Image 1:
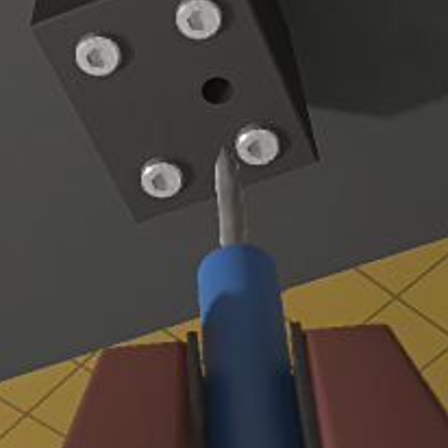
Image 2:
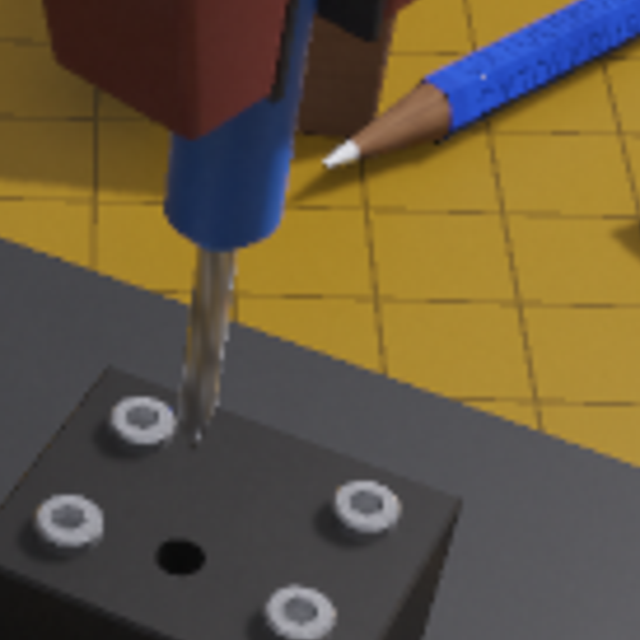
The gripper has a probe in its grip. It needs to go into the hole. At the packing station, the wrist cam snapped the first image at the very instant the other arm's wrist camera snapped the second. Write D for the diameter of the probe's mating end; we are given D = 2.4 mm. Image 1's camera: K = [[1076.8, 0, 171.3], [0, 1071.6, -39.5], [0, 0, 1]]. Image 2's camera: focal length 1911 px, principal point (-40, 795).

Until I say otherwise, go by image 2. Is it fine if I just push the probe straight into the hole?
Yes. It's lined up and straight, so slide it straight in.
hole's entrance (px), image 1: (217, 90)
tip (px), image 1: (224, 146)
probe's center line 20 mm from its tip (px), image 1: (239, 286)
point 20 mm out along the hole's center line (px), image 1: (228, 206)
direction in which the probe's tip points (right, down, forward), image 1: [-0.01, -0.43, 0.90]
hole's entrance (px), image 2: (180, 557)
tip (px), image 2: (191, 448)
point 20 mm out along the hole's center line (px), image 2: (209, 332)
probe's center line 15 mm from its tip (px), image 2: (215, 262)
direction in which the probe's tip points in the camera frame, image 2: [0.00, 0.58, 0.81]
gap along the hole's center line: 10 mm
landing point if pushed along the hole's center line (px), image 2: (177, 558)
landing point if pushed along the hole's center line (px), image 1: (219, 90)
